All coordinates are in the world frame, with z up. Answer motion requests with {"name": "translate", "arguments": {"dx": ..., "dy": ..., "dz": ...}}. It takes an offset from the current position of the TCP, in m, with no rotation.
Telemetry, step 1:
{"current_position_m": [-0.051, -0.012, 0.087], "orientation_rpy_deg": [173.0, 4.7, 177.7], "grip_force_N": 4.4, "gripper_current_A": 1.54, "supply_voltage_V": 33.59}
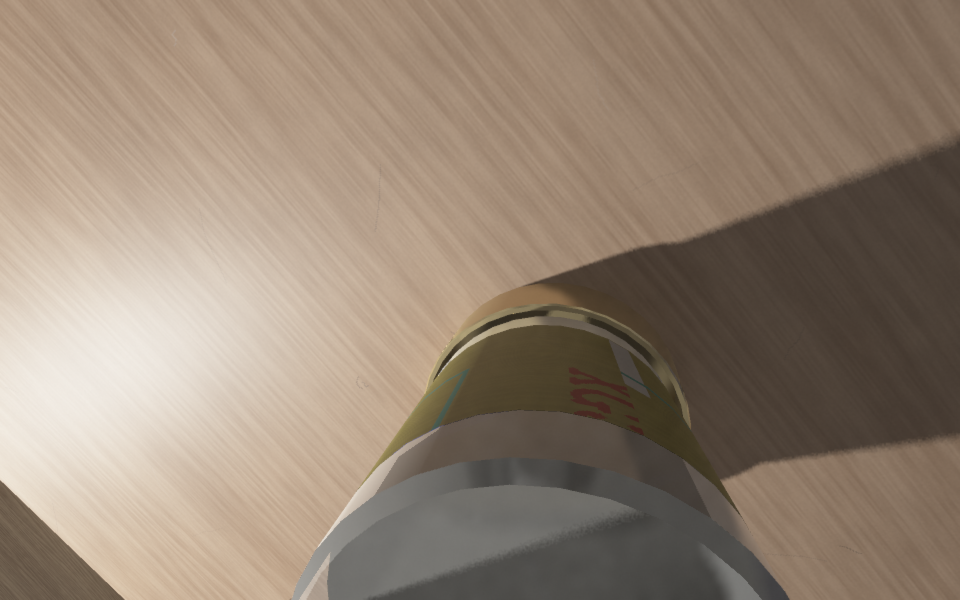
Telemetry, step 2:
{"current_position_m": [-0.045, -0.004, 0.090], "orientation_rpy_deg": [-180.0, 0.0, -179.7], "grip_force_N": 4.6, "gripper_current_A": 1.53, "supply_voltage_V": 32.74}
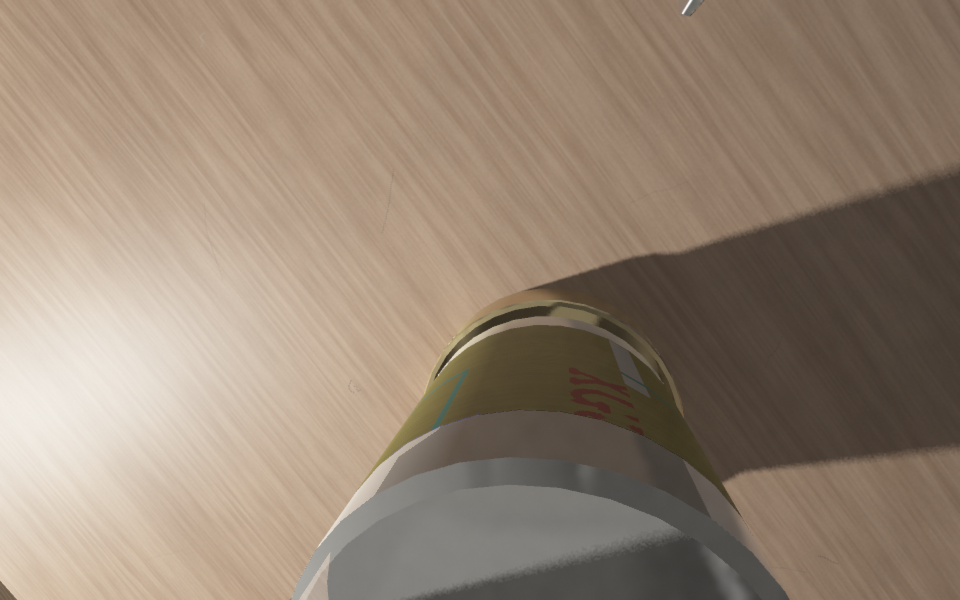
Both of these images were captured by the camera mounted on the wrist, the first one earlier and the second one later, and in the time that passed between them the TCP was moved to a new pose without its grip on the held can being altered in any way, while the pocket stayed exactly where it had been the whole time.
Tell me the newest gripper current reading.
1.53 A
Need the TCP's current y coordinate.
-0.004
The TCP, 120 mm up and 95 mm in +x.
{"name": "translate", "arguments": {"dx": 0.095, "dy": 0.000, "dz": 0.120}}
